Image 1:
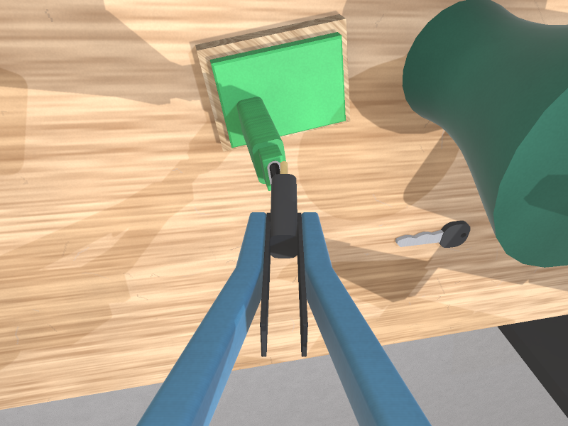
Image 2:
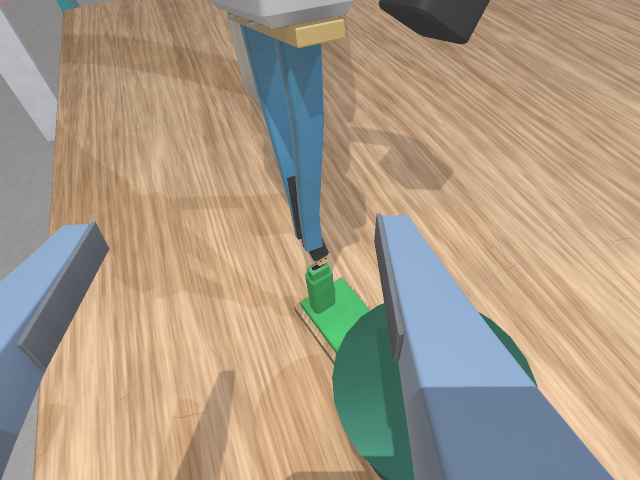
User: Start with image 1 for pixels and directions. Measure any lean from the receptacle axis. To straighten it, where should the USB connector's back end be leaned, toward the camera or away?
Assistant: It should be leaned toward the camera.
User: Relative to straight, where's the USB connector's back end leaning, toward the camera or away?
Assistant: It's leaning away from the camera.
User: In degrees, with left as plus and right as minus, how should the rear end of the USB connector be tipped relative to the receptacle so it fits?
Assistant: -16°
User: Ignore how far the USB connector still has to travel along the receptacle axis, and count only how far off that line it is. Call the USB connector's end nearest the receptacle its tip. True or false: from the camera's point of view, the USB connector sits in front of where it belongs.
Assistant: True
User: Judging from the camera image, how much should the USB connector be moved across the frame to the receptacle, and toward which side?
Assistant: 3.1 mm toward the left
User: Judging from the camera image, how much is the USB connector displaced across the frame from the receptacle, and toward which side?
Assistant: 3.1 mm toward the right
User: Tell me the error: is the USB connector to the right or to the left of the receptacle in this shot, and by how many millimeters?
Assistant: To the right, 3.1 millimeters
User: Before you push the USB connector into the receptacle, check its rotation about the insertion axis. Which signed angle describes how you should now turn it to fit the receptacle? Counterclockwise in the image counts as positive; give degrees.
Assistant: +7°
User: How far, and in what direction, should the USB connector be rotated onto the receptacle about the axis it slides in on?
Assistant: 7 degrees counterclockwise
